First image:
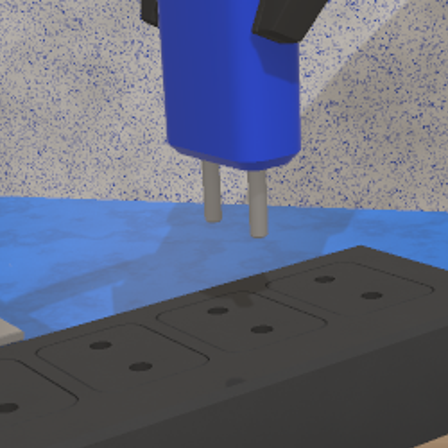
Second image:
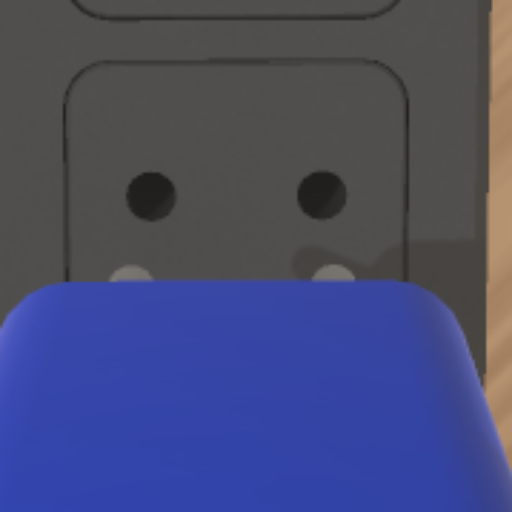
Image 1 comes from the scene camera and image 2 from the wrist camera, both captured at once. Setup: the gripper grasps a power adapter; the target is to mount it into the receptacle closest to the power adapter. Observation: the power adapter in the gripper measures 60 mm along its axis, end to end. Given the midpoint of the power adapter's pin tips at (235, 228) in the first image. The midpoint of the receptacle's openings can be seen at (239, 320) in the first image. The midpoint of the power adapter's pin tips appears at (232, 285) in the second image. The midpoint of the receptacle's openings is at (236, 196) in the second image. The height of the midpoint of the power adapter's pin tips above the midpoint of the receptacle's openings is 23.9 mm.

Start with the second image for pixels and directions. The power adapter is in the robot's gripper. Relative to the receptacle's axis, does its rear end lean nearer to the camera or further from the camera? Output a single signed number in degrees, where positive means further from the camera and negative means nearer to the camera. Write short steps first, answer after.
If it were straight, the power adapter would be seen about 23° from end-on
It's seen about 23° from end-on
Its rear end leans 23 - 23 = 0°
Answer: 0
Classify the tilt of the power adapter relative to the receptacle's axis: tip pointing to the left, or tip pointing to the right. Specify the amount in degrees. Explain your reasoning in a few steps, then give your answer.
Tip at (232, 285)
30 mm back along its center line: (230, 454)
If it were straight, that would be at (234, 454)
The difference has a component of 4.2 px to the left
At about 13.63 px/mm, that's 4.2 / 13.63 = 0.3 mm
Its rear end leans asin(0.3 / 30) = 1° that way, so its tip points to the right
Answer: 1° right
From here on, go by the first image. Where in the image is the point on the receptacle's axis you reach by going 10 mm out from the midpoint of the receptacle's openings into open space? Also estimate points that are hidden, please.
(237, 282)
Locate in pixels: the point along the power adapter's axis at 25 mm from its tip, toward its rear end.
(230, 125)
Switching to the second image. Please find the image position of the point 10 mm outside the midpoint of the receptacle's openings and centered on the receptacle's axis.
(237, 229)
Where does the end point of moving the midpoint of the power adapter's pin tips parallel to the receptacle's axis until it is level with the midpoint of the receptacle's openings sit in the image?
(231, 196)
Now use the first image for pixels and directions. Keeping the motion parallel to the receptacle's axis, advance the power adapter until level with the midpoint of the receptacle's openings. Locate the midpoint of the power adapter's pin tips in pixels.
(240, 320)
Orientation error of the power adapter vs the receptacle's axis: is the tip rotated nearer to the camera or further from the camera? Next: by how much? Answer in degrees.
0°
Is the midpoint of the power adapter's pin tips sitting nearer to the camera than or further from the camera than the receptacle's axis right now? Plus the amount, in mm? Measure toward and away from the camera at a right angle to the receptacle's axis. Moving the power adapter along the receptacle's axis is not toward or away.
0.4 mm nearer
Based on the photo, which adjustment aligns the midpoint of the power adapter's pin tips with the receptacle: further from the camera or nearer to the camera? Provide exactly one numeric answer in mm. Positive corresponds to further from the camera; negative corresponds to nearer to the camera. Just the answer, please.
0.4
